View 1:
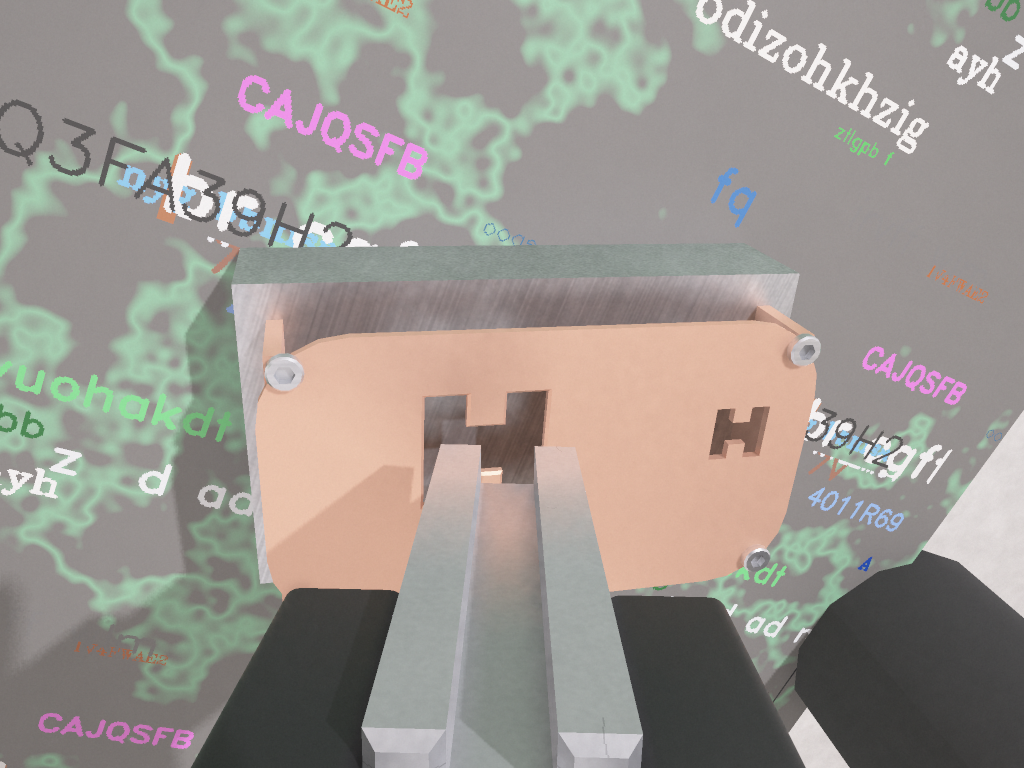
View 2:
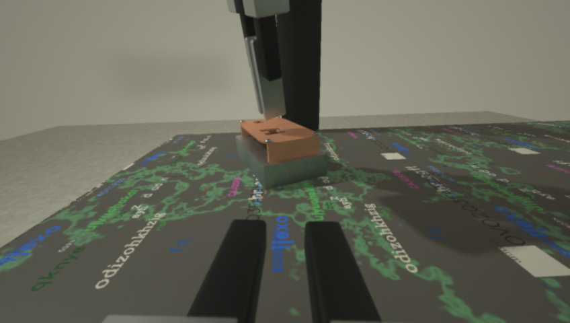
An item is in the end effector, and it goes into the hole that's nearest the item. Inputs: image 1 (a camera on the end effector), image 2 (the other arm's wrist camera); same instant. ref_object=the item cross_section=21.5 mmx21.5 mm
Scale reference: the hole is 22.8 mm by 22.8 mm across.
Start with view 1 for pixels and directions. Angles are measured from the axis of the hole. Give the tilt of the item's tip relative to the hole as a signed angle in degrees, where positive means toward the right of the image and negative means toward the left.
+9°

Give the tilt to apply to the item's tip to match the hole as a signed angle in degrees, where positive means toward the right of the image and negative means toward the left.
-9°

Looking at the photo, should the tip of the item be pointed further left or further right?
It should be pointed further left.

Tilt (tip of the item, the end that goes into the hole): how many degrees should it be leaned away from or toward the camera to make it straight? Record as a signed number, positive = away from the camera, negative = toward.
-16°

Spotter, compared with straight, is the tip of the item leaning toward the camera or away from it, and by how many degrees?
Away from the camera, 16°

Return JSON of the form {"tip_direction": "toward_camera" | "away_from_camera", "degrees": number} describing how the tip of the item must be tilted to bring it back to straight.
{"tip_direction": "toward_camera", "degrees": 16}
